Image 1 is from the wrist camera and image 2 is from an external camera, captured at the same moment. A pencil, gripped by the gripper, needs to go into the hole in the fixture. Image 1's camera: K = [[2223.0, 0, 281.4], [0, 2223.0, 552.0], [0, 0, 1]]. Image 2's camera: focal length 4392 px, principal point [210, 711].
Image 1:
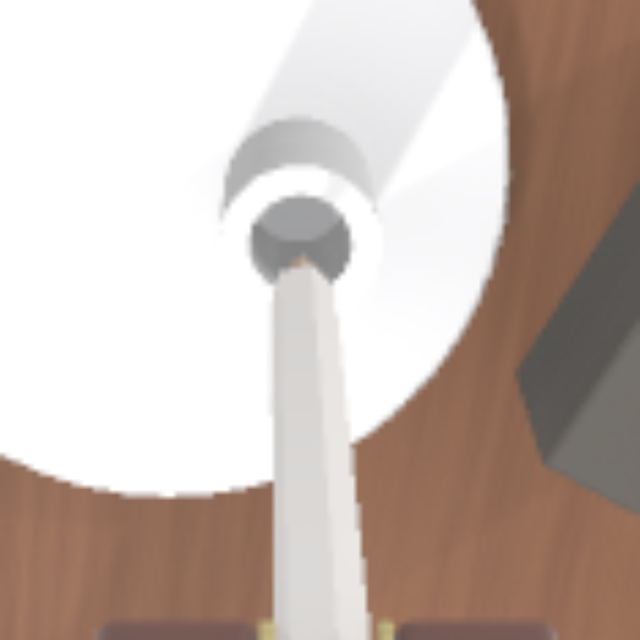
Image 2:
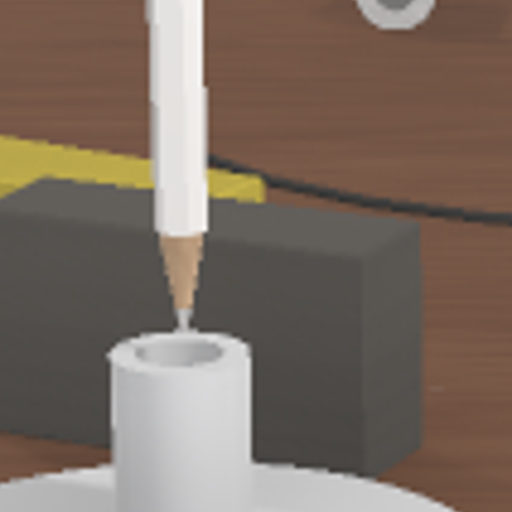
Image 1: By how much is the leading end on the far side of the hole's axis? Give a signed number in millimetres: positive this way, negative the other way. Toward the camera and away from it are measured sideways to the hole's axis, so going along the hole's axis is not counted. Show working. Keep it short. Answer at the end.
Image 1: leading end at [300, 257], hole at [300, 245]
Image 2: leading end at [184, 332], hole at [179, 352]
Let g be the gap along the axis, d the offset away from image 1's camera, and s the offset to the right in image 1
s ≈ 0.0 mm
In image 1 it looks 1.5 mm out along the axis: 0.28 g + 0.96 d = 1.5
In image 2 it looks 2.8 mm out along the axis: 0.95 g + 0.02 d + 0.3 s = 2.8
Solving: g = 2.9 mm, d = 0.7 mm
So: 0.7
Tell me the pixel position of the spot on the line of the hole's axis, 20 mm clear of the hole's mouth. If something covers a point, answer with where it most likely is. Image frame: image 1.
[302, 294]
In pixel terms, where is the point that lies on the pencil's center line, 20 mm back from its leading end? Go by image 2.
[180, 192]
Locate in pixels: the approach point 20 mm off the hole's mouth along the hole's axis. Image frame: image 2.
[175, 214]
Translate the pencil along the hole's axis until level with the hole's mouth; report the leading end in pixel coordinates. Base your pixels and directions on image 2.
[184, 352]
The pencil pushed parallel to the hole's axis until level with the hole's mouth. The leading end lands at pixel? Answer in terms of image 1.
[300, 250]
